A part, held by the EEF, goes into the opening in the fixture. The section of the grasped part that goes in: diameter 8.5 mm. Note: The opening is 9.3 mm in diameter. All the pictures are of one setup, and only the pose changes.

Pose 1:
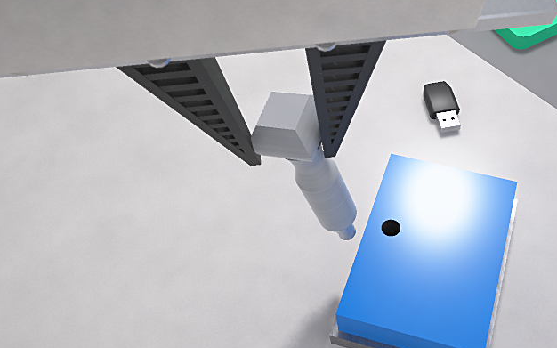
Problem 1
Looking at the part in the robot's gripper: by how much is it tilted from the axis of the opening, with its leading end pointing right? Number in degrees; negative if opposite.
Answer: 11

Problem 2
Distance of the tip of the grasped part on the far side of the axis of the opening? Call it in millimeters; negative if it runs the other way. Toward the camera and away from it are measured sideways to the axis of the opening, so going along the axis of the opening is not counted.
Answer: -2.7

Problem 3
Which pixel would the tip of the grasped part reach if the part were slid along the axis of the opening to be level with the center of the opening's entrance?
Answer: (347, 234)

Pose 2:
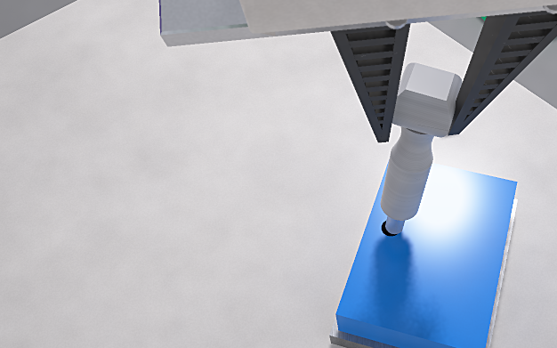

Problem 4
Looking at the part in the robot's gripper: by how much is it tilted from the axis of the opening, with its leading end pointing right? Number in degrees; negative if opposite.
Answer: -7

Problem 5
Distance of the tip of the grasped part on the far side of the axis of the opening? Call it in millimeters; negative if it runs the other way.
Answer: -0.3

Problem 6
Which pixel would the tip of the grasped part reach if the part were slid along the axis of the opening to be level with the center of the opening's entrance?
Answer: (393, 228)

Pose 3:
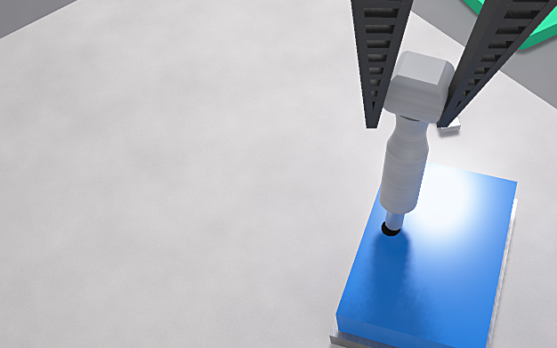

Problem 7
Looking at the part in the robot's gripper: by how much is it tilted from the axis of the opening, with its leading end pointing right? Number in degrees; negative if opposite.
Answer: -5

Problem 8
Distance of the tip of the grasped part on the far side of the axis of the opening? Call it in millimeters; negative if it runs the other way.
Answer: 1.6

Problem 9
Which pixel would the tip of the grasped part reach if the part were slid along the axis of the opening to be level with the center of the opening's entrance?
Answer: (393, 225)

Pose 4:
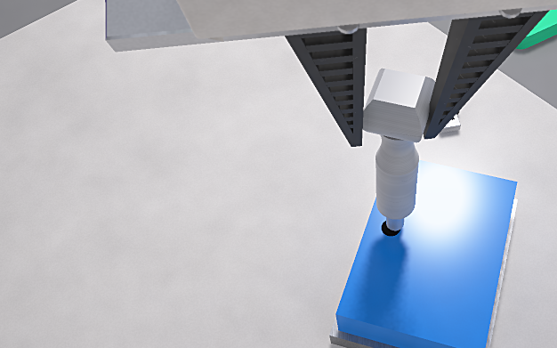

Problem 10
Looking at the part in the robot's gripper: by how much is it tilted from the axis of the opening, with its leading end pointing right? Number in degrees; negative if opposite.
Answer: 0

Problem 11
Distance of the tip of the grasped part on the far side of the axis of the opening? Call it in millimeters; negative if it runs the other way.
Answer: 1.2

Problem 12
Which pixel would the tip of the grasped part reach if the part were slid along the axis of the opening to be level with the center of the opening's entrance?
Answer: (395, 225)

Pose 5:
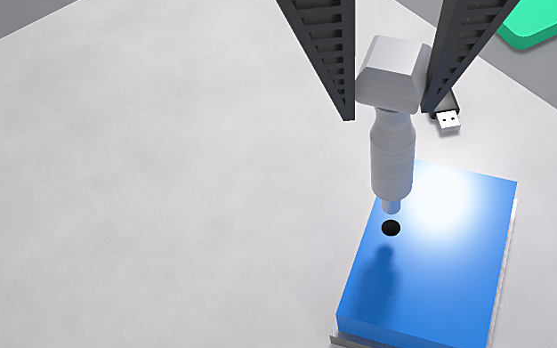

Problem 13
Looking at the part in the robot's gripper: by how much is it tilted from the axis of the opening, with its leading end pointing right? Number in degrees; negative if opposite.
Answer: 0

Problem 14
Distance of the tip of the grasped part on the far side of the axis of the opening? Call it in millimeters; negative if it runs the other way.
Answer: 0.0

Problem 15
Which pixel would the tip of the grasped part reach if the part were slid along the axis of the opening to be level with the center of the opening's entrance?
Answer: (390, 227)

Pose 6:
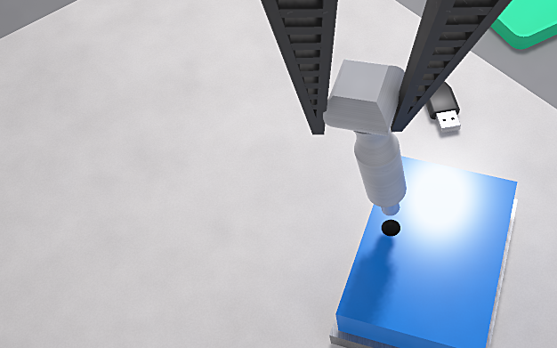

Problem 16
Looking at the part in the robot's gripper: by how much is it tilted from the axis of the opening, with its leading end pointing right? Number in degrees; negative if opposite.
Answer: 6

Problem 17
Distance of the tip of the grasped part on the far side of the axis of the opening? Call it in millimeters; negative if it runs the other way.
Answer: 2.5

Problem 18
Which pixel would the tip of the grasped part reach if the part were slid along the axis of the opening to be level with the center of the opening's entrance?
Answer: (390, 223)

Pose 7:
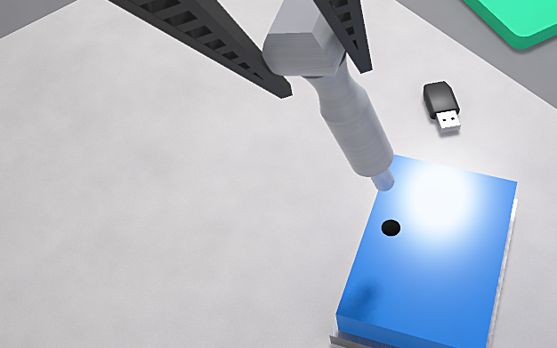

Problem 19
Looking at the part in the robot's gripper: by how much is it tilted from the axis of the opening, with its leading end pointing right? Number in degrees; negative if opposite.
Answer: 16

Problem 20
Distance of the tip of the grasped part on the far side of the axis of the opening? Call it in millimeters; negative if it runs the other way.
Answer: -2.7

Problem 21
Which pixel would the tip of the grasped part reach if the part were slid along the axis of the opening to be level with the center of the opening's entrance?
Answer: (385, 232)

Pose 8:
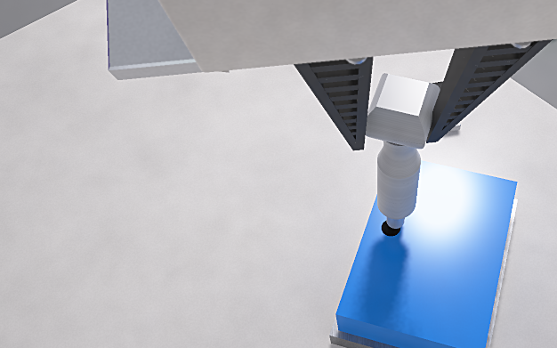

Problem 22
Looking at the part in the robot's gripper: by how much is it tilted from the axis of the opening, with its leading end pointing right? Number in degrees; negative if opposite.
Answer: -1

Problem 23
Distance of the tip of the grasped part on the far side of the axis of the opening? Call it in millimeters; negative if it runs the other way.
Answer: 2.2

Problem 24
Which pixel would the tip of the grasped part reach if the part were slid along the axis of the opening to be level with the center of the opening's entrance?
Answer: (395, 224)
